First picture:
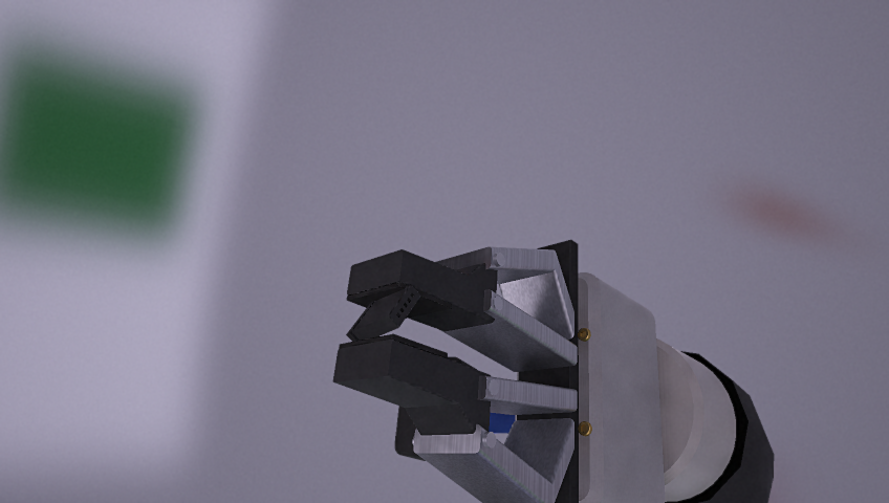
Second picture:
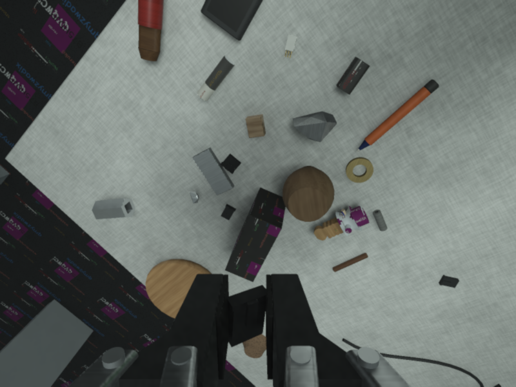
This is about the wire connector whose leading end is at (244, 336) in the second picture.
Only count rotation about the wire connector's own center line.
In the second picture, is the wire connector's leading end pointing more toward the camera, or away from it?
away

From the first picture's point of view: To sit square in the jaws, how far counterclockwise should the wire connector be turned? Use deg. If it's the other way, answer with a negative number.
31

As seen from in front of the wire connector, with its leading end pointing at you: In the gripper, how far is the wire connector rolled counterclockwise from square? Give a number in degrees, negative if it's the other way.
-31

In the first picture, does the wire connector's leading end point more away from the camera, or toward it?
toward
